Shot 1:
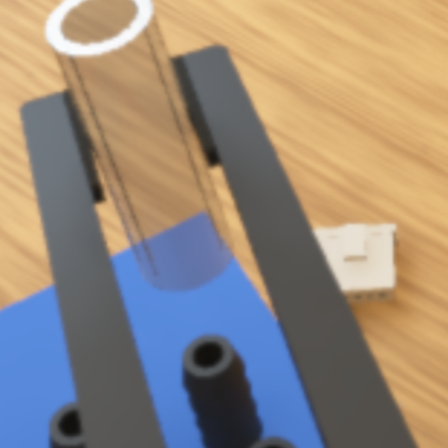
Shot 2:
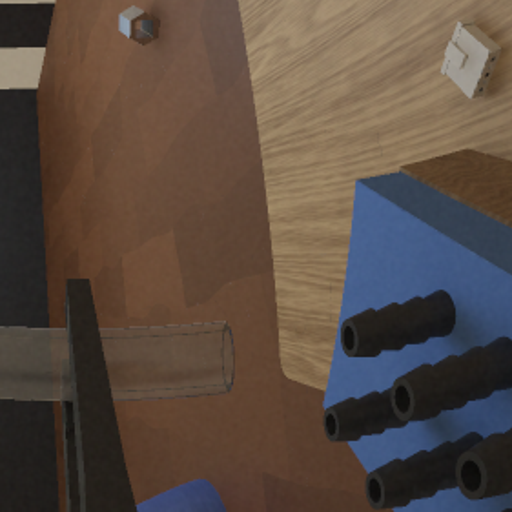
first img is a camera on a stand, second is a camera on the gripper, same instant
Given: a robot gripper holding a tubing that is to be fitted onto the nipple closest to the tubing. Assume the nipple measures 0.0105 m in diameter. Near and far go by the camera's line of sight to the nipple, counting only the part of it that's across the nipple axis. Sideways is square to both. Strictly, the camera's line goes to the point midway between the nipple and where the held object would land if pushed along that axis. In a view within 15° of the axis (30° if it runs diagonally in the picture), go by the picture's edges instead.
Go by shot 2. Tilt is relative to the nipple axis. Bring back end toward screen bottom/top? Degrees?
Toward screen bottom, 2°

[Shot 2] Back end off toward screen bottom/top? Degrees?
Toward screen top, 2°

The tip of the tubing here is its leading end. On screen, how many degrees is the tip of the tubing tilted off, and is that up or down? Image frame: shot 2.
2°, down

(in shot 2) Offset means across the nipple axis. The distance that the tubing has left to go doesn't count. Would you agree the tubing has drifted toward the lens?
Yes

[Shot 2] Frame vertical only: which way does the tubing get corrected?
Toward the bottom

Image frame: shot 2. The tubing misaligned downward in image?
No

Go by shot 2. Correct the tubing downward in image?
Yes

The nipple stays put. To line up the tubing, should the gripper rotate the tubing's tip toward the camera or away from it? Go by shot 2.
Rotate the tip 5° away from the camera.

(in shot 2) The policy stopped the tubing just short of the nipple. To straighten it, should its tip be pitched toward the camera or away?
Its tip should be pitched away from the camera.

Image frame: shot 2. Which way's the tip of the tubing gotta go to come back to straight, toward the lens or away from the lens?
Away
